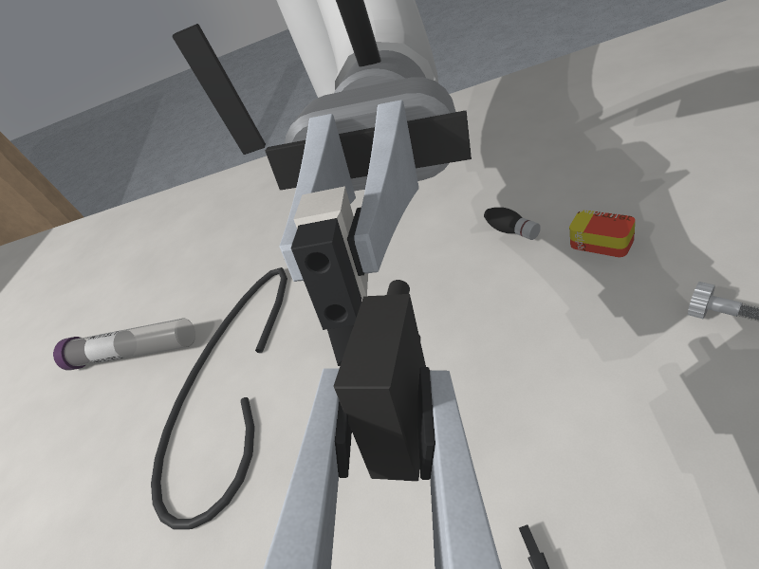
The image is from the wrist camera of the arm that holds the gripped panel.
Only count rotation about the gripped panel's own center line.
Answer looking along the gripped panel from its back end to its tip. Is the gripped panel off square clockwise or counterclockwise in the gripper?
Counterclockwise
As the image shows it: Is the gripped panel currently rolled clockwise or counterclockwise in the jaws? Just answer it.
Counterclockwise
